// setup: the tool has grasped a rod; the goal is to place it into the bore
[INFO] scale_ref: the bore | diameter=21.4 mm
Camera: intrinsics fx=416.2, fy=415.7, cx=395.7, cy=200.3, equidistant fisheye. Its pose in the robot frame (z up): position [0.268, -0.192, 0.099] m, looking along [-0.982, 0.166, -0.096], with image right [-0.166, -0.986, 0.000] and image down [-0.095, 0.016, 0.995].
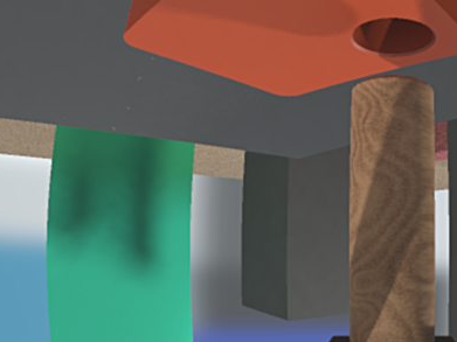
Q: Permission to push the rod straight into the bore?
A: Yes. It's lined up and straight, so slide it straight in.
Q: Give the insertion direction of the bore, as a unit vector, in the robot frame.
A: [0.00, 0.00, -1.00]
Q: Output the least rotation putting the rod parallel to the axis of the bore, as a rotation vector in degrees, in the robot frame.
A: [0, 0, 0]
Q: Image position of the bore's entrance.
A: [392, 39]
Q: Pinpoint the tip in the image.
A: [392, 87]
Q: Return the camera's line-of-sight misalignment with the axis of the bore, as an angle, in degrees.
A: 62
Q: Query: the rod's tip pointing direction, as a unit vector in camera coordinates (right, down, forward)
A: [0.00, -1.00, 0.09]
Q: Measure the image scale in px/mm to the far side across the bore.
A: 1.7
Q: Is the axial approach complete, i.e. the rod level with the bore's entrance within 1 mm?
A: no
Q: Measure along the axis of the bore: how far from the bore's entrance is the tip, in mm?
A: 14.0 mm
